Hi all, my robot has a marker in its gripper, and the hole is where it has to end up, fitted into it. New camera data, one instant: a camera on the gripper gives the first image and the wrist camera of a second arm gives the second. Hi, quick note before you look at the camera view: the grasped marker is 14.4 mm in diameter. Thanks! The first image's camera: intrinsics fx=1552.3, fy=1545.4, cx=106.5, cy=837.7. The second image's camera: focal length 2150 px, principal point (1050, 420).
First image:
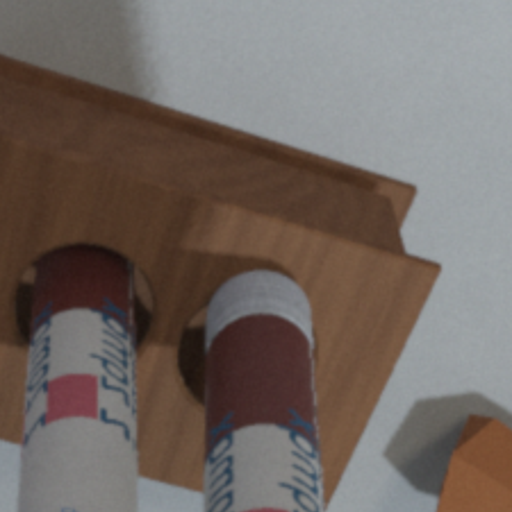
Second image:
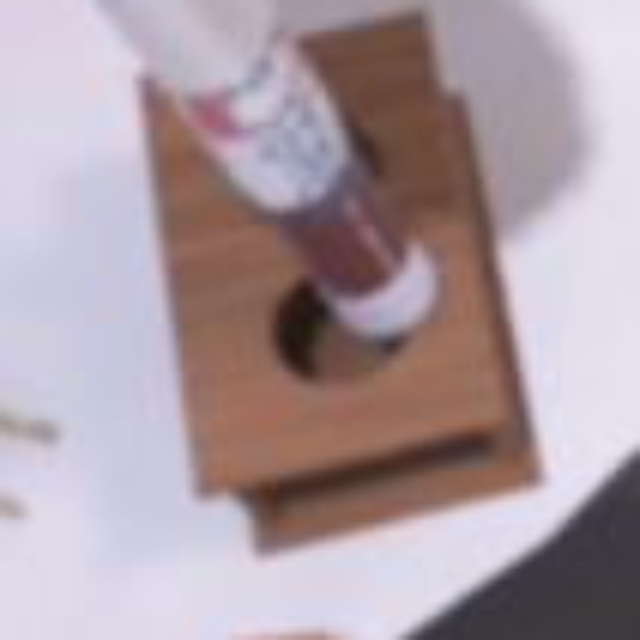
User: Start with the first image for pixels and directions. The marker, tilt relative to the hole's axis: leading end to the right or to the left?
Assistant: right
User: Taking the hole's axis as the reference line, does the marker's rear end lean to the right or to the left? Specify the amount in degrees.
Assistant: left, 3.0°
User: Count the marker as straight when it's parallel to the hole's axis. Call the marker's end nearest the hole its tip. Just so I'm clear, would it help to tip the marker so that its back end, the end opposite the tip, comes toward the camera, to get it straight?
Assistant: Yes
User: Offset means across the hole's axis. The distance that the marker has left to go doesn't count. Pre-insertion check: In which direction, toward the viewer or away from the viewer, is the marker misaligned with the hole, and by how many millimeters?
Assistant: Toward the viewer, 8 mm
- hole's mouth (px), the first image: (245, 359)
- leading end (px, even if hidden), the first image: (258, 315)
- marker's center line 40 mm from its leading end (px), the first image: (262, 484)
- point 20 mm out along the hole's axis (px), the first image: (253, 434)
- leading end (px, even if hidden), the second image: (388, 292)
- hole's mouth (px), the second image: (339, 320)
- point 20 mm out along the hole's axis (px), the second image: (295, 258)
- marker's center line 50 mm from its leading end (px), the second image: (254, 108)
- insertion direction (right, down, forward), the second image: [-0.01, 0.37, 0.93]
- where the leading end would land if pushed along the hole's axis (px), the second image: (392, 299)
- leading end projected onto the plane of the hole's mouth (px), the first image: (257, 307)
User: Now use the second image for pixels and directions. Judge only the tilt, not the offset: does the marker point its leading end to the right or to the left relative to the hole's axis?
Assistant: right
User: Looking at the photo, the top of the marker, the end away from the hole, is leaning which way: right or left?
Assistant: left
